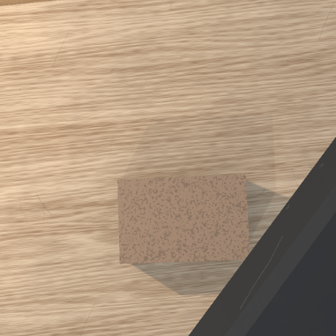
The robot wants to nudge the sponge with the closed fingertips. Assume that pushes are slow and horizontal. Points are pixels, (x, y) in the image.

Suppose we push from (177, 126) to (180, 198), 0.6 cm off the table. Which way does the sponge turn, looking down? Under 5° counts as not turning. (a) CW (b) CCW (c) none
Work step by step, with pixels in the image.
In the image, it goes mostly down.
The center of mass is at (182, 218).
The push's line passes through the center of mass.
Pushing down, through the center of mass, slides it with almost no turn.
Answer: c
